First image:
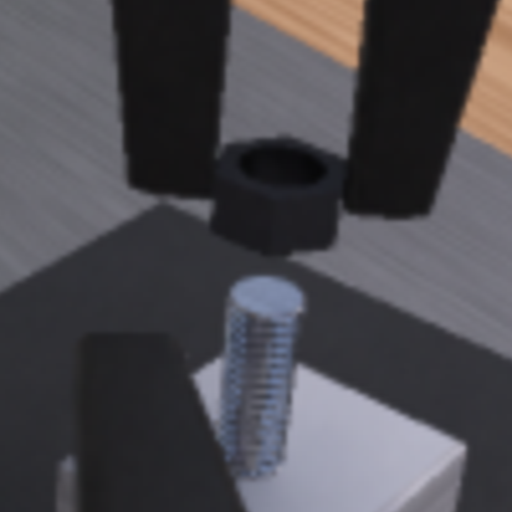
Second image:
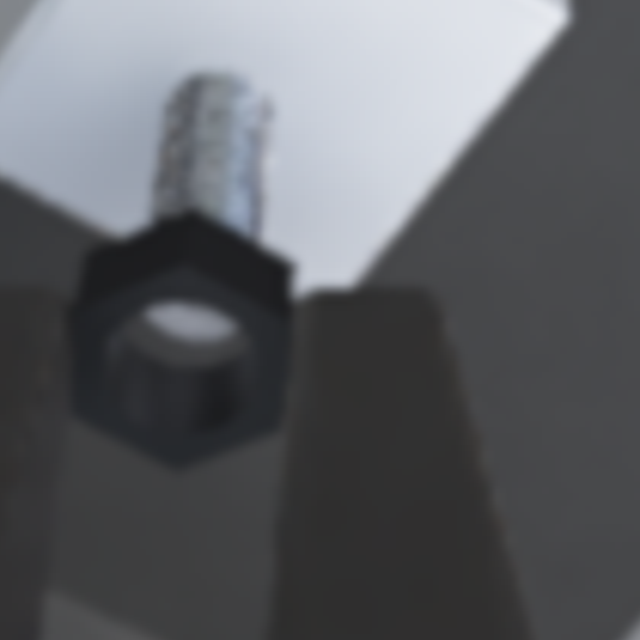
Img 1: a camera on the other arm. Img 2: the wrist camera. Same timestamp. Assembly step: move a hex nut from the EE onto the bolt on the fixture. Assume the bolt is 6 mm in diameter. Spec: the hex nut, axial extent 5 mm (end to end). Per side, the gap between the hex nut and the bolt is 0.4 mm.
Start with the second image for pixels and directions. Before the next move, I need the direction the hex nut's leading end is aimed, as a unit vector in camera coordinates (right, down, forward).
[0.00, -0.43, 0.90]
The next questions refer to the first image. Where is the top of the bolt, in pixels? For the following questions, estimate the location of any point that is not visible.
(267, 295)
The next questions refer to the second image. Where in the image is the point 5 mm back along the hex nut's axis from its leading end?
(181, 369)
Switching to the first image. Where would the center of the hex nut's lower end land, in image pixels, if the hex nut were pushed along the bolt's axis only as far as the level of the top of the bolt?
(269, 277)
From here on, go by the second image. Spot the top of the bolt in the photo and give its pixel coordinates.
(198, 292)
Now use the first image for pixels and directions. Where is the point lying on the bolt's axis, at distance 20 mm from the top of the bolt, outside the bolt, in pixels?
(294, 60)
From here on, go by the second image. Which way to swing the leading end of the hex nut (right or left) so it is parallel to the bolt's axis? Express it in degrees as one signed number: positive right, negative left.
0
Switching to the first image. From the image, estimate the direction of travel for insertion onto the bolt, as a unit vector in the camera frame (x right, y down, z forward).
[-0.04, 0.90, 0.43]
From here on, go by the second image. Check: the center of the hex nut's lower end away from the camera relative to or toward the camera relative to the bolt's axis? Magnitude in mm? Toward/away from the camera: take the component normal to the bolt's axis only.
2.7 mm toward
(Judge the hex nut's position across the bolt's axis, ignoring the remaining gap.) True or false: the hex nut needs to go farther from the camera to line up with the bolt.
True
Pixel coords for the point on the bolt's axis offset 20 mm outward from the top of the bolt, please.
(165, 584)
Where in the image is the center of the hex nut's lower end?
(189, 304)
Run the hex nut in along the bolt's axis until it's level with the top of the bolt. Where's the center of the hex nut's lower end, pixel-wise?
(196, 245)
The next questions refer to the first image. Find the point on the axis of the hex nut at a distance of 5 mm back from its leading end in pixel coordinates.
(281, 167)
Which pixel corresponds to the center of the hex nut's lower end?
(275, 225)
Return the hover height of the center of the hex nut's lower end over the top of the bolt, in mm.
4.7
